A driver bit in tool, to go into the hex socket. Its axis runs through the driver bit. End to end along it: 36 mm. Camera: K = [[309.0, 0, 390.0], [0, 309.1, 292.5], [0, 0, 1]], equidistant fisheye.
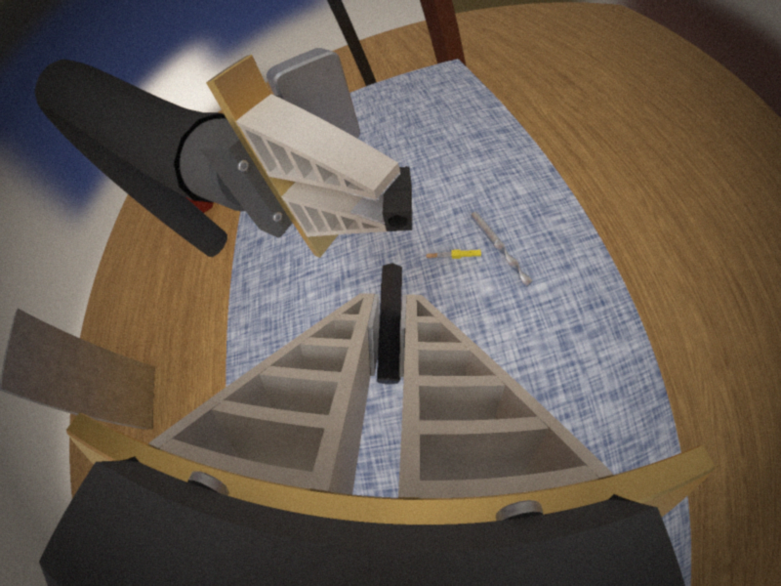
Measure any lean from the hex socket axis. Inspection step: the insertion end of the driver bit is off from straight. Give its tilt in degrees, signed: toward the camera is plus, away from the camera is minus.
-1.6°
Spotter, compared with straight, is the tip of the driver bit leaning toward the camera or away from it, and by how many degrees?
Away from the camera, 1.6°
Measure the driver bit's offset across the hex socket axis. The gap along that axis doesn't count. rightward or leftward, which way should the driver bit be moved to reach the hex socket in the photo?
rightward
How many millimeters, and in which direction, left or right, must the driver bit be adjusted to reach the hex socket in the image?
2 mm, right
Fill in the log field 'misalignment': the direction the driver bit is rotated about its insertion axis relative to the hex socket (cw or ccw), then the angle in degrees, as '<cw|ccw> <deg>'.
cw 12.8
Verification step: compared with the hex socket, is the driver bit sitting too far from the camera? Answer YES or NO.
YES
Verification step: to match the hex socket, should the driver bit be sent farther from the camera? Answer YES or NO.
NO
